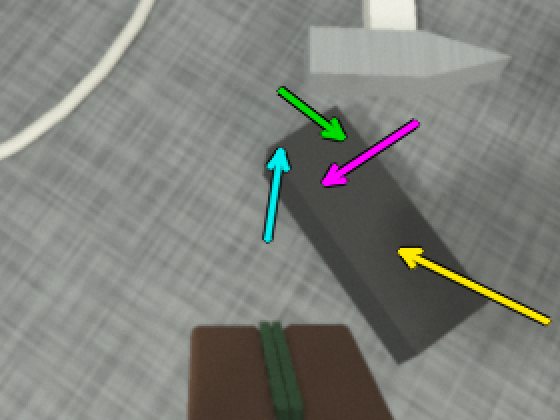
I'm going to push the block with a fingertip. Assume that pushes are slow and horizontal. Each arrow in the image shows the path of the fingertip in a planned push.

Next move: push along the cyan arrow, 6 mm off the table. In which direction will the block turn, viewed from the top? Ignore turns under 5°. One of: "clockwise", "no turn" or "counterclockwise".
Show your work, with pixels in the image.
The push goes from (267, 239) to (280, 151).
In the image, it goes mostly up.
The center of mass is at (366, 233). Projected to the push's height, it's at (362, 239).
The push's line passes left of the center of mass.
Pushing up, left of the center of mass, turns it clockwise.
Answer: clockwise
